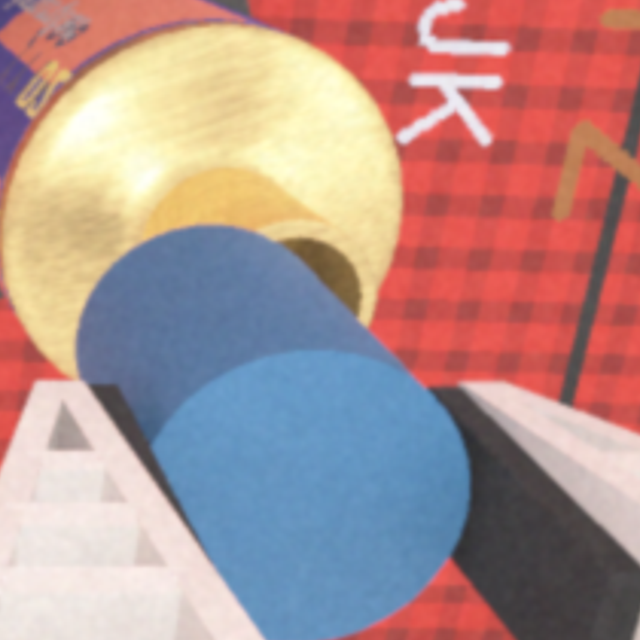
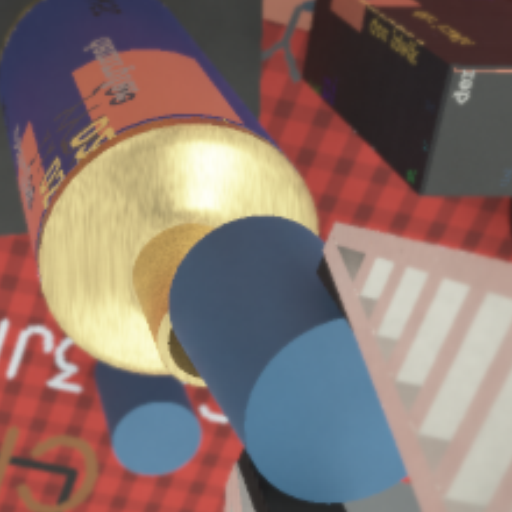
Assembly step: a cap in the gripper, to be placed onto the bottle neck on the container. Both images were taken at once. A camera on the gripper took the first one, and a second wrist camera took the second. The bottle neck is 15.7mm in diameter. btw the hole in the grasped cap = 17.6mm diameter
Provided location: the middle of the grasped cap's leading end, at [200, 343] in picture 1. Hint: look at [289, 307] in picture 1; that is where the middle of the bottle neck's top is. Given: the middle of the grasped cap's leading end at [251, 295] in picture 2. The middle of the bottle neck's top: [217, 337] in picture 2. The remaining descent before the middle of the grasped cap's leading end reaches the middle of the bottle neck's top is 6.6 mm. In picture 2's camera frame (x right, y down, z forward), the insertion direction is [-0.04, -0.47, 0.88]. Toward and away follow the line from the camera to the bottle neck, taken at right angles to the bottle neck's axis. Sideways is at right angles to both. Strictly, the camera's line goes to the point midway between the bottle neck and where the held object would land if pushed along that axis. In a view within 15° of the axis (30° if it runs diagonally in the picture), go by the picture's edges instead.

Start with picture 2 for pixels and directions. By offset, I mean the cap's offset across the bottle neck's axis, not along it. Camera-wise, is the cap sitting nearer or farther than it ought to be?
nearer
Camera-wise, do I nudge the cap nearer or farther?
farther
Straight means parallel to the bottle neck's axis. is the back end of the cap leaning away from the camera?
no
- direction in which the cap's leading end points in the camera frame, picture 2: [-0.08, -0.38, 0.92]
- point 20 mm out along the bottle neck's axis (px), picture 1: [391, 399]
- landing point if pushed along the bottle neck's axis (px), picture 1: [176, 315]
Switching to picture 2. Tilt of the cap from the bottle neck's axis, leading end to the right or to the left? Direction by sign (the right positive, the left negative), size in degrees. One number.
-5
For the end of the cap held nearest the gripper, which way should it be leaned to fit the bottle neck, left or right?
left
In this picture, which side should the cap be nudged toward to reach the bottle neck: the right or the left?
It should be nudged toward the left.
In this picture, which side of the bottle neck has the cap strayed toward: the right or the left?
It has strayed toward the right.
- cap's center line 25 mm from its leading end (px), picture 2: [331, 391]
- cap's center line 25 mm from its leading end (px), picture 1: [282, 473]
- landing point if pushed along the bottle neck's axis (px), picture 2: [237, 270]
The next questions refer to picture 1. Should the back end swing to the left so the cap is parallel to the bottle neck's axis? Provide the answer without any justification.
no
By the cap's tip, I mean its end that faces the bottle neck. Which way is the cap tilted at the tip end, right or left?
Right
